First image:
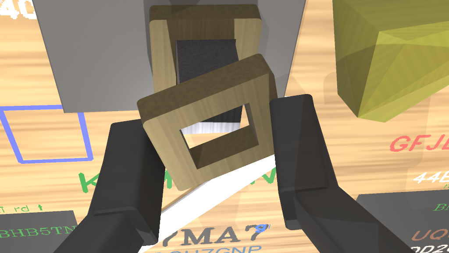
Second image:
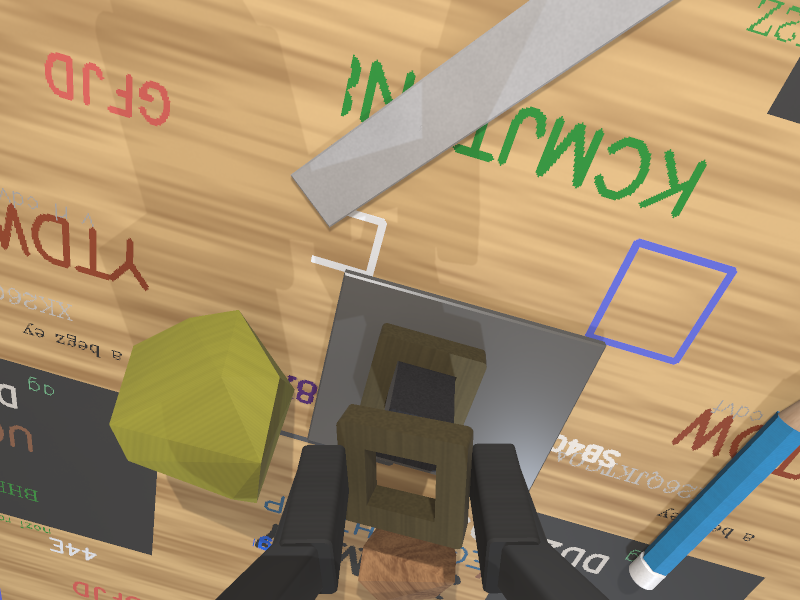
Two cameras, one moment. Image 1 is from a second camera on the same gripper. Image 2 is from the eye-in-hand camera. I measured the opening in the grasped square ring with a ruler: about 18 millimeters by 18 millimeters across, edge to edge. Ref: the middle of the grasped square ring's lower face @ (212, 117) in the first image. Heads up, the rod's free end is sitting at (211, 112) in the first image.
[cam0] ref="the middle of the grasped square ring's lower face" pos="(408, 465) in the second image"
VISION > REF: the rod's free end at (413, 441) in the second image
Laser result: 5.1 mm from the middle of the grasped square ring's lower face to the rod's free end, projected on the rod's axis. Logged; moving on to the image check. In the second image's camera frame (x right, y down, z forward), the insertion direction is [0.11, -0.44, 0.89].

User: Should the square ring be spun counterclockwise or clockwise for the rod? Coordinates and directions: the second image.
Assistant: Clockwise

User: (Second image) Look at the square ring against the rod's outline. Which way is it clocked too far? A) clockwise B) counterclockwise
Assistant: B

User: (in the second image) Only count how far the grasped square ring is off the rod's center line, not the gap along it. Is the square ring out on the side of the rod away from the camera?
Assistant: Yes

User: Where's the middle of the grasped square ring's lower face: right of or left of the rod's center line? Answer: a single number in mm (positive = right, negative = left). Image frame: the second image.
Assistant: 0

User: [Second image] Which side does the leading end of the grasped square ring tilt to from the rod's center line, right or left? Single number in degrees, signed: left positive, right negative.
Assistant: -12

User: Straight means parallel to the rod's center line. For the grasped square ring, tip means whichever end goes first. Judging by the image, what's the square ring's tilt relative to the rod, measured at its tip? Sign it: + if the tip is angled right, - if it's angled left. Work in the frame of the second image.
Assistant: 12°
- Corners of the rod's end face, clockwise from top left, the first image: (180, 91), (244, 89), (239, 131), (180, 134)
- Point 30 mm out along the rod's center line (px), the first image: (223, 205)
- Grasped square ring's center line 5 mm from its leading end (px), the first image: (218, 130)
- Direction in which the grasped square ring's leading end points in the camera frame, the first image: [-0.32, -0.71, 0.63]
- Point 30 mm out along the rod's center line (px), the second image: (400, 539)
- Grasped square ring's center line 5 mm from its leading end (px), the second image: (402, 479)
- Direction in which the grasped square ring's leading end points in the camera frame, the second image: [0.31, -0.38, 0.87]
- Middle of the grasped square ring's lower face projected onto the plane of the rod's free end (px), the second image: (410, 451)
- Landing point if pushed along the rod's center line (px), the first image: (210, 103)
